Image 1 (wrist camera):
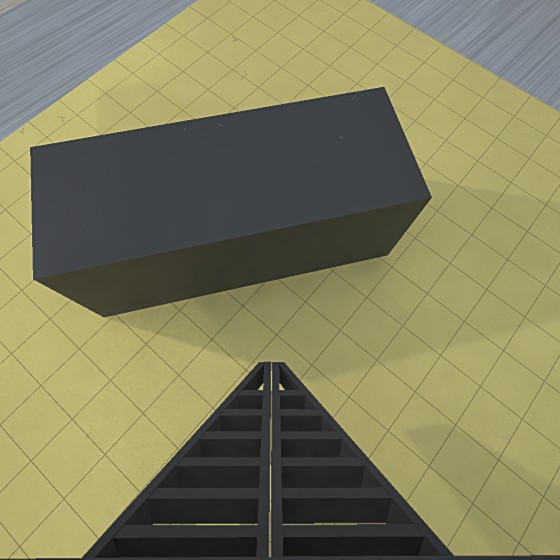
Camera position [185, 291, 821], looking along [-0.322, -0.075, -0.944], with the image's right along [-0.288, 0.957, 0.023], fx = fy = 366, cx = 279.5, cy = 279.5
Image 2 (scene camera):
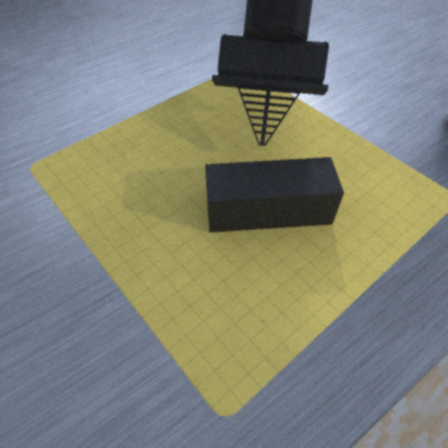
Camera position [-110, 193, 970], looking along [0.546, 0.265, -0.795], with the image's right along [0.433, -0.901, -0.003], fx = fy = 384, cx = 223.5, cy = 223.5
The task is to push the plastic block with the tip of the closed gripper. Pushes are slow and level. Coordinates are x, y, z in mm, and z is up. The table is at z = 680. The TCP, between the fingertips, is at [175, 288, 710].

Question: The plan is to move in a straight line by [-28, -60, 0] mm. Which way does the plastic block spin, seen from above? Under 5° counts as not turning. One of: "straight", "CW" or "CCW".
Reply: CW
